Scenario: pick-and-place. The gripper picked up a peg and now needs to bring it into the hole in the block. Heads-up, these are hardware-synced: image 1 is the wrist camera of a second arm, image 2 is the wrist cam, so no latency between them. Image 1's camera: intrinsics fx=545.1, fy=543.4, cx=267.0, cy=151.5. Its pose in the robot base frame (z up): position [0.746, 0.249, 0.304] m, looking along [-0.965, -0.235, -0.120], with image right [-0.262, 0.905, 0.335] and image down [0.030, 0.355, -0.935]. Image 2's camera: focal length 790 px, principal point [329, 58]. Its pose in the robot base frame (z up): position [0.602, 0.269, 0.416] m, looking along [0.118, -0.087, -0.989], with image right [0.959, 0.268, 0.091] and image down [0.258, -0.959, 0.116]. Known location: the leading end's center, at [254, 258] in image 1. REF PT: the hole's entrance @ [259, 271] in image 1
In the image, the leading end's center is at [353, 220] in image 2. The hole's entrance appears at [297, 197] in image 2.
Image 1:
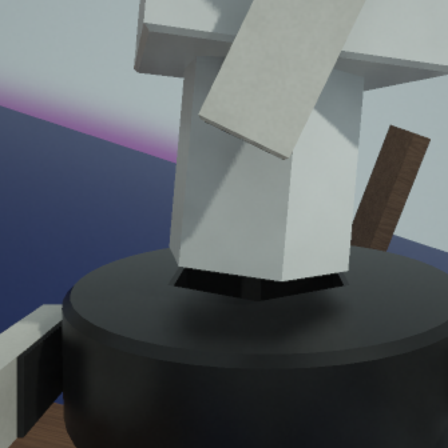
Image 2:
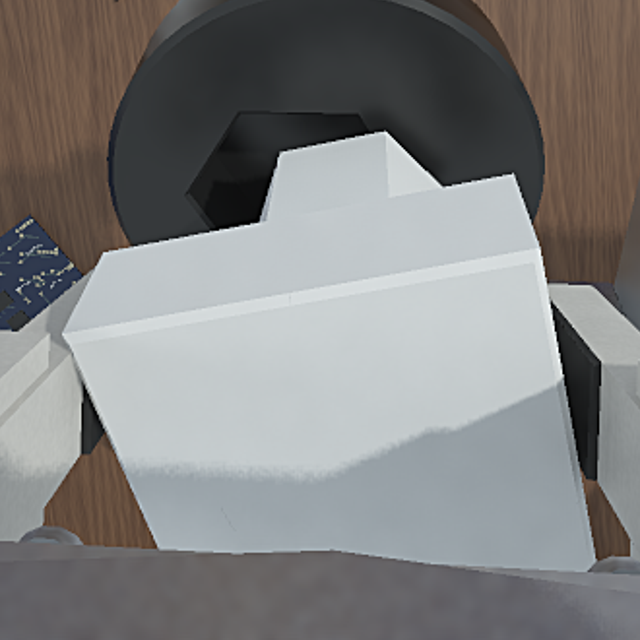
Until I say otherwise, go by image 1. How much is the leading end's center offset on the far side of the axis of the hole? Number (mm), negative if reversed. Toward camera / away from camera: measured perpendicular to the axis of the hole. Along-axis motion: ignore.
-11.1
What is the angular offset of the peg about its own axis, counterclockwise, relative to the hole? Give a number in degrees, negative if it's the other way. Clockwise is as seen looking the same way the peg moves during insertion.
15
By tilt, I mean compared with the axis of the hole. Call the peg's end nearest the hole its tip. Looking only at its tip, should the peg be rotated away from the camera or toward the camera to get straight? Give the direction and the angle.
Away from the camera, 2°
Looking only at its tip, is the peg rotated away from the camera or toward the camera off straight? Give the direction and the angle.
Toward the camera, 2°
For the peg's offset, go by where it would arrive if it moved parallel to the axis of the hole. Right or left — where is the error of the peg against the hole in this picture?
Left
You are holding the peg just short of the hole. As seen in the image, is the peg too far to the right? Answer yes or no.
No
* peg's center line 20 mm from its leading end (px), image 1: [262, 166]
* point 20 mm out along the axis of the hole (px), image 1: [259, 188]
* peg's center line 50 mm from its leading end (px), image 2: [349, 423]
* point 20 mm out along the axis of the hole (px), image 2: [294, 265]
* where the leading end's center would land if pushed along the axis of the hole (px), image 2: [352, 202]
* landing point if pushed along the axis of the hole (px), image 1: [254, 284]
